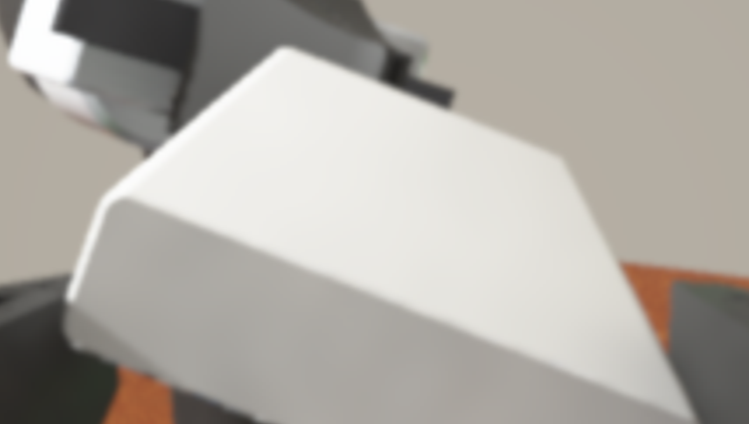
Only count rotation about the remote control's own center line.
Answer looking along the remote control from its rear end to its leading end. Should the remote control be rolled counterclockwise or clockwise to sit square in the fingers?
Counterclockwise
